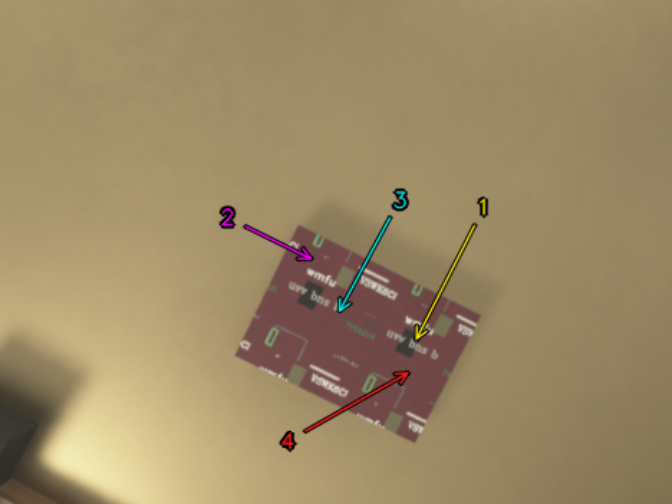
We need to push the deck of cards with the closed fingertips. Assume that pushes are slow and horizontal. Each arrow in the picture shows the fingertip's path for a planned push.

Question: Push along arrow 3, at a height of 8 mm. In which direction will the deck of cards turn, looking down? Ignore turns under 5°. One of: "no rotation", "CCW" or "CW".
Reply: CCW
